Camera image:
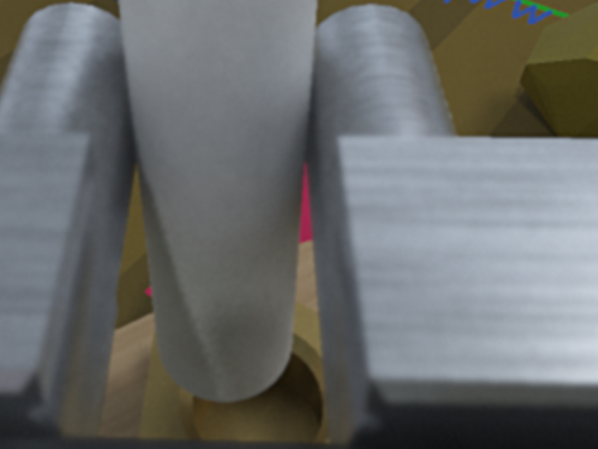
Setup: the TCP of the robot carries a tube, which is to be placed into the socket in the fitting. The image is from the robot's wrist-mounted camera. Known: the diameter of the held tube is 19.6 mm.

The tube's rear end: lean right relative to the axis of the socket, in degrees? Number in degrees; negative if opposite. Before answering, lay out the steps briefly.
Bottom at x=224, y=334
50 mm back along its center line: x=219, y=70
If it were straight, that would be at x=194, y=70
The difference has a component of 24.9 px right
At about 9.31 px/mm, that's 24.9 / 9.31 = 2.7 mm
Its rear end leans asin(2.7 / 50) = 3° that way, so its bottom points left
Answer: 3
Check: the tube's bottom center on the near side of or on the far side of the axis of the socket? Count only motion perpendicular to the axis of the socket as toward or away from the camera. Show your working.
Bottom at x=224, y=334, socket at x=256, y=396
Gap along the axis ≈ 13.4 mm
Pushed straight in, it lands at x=230, y=383
Its miss has a component of 15.3 px to the far side
Scale that way ≈ 6.42 px/mm
Offset = 15.3 / 6.42 = 2.4 mm
Answer: far side
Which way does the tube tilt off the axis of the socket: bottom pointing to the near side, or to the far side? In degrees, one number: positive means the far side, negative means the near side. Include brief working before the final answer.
Bottom at x=224, y=334
50 mm back along its center line: x=219, y=70
If it were straight, that would be at x=194, y=70
The difference has a component of 1.7 px to the near side
At about 6.01 px/mm, that's 1.7 / 6.01 = 0.3 mm
Its rear end leans asin(0.3 / 50) = 0° that way
Answer: 0
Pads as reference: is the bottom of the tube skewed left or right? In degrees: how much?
0°
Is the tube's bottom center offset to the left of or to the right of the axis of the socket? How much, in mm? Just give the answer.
left, 3.9 mm
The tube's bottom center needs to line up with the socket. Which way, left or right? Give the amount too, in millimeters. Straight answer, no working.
right, 3.9 mm
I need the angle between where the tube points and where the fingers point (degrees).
90°
